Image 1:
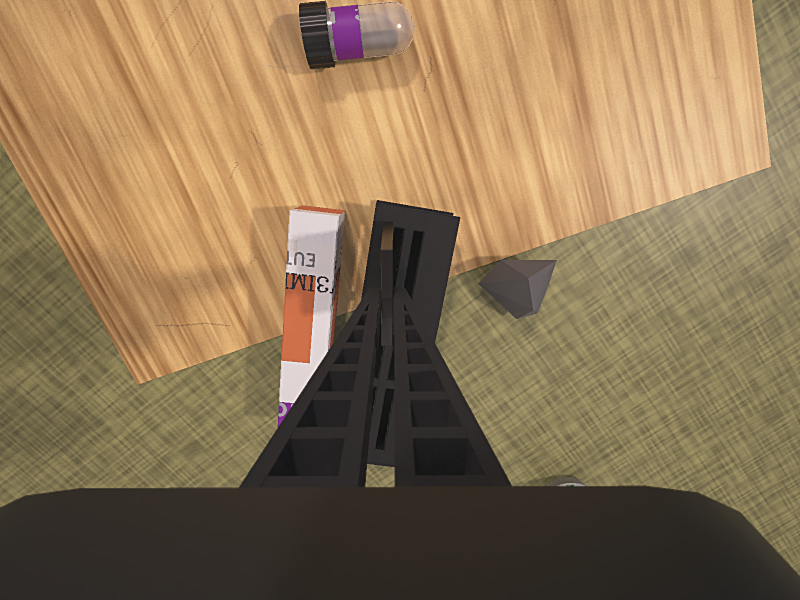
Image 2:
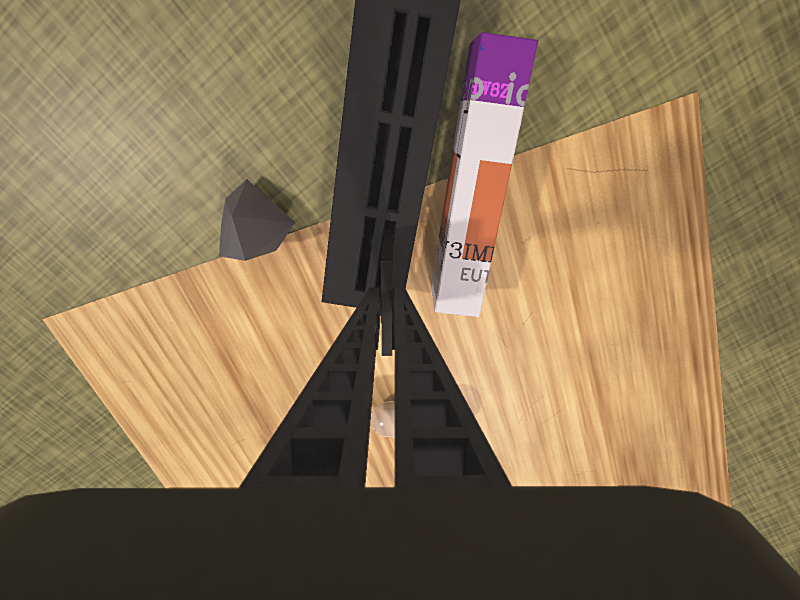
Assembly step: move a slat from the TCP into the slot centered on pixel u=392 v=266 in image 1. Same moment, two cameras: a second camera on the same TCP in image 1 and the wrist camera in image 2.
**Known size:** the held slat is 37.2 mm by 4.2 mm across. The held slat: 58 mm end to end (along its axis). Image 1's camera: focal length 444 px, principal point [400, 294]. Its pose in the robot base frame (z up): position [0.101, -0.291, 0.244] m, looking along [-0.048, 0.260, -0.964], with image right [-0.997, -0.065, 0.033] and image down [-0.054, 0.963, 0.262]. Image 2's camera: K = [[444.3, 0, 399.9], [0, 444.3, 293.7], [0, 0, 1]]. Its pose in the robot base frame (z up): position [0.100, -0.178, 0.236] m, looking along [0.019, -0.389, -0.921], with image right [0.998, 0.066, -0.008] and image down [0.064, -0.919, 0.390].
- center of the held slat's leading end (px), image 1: [388, 259]
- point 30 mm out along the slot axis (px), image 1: [393, 280]
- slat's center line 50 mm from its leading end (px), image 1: [387, 292]
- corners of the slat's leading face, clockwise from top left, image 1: [384, 221], [393, 221], [393, 295], [384, 295]
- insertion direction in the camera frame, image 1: [-0.03, -0.26, 0.96]
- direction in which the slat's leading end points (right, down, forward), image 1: [-0.01, -0.33, 0.95]
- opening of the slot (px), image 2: [384, 258]
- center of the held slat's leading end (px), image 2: [388, 267]
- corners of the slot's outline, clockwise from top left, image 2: [386, 220], [395, 222], [383, 294], [374, 292]
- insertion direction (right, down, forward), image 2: [0.01, -0.39, 0.92]
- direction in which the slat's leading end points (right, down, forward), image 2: [-0.01, -0.33, 0.95]
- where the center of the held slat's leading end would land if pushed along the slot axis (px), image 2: [388, 266]
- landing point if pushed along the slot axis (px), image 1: [388, 258]

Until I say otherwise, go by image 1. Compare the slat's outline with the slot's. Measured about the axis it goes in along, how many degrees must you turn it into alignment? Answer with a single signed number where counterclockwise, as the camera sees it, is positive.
-9.4 degrees

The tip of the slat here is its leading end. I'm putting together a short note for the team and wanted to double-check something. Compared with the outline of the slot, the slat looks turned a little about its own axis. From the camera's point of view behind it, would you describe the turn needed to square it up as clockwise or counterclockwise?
Clockwise

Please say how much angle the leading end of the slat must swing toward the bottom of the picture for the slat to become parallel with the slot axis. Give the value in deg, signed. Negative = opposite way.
3.9

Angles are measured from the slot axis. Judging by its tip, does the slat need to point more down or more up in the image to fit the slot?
down

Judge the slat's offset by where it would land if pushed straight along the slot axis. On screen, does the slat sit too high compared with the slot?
Yes

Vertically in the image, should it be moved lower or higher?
Lower

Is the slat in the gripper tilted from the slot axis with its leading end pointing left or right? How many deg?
right, 1.2°

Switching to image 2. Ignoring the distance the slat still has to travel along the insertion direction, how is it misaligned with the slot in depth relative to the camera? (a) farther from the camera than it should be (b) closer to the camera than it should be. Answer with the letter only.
a

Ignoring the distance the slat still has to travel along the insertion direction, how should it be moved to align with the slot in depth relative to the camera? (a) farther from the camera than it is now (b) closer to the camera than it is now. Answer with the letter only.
b

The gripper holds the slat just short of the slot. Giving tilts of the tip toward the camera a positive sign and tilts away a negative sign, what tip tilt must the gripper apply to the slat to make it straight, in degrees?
+4.0°
